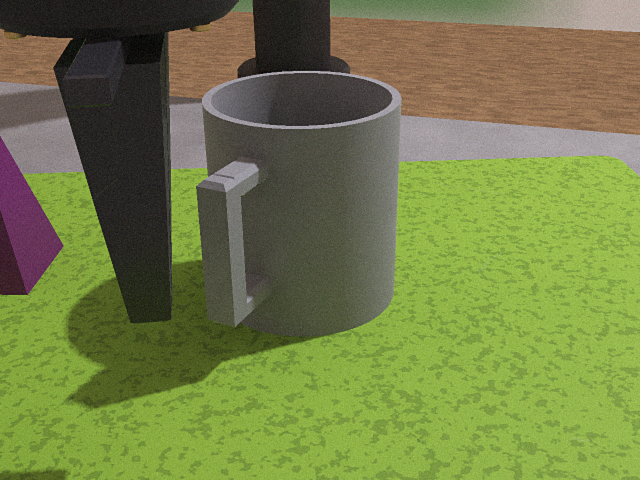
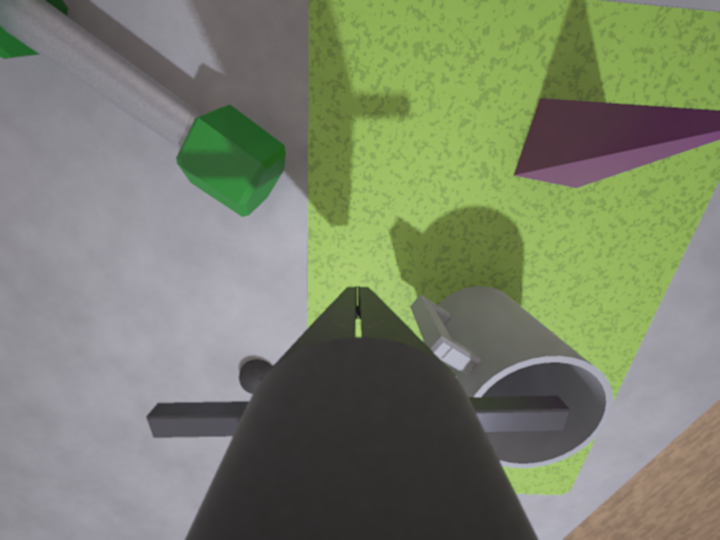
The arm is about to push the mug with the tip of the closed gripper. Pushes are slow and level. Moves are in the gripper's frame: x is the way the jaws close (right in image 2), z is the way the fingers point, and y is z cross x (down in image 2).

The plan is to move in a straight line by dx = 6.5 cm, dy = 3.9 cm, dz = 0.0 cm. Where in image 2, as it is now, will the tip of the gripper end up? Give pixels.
[460, 348]

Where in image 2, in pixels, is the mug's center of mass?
[487, 354]

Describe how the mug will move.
It slides along with almost no turn.
